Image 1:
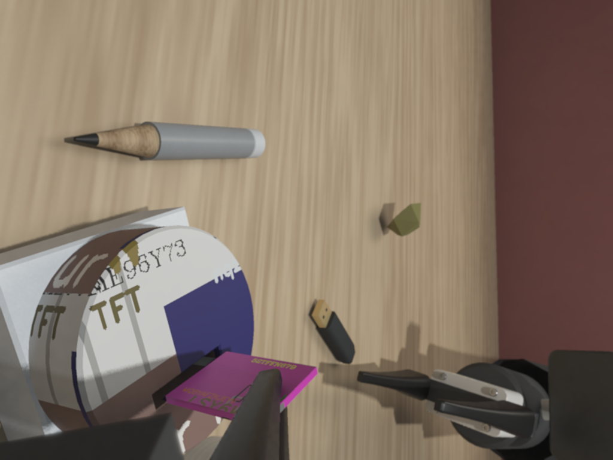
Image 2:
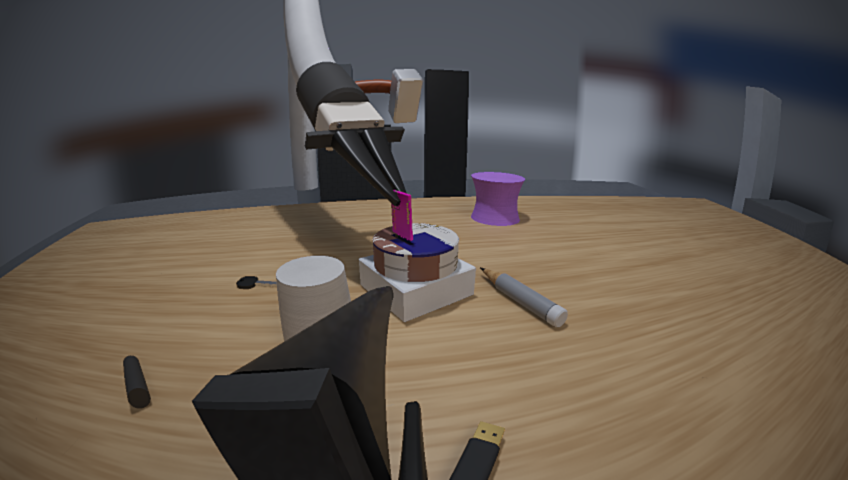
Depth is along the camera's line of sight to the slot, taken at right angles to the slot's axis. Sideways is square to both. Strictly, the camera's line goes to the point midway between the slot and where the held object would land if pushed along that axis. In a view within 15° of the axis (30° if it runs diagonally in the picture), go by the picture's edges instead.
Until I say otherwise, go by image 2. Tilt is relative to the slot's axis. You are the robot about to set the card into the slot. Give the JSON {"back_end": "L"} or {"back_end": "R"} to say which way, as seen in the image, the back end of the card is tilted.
{"back_end": "L"}
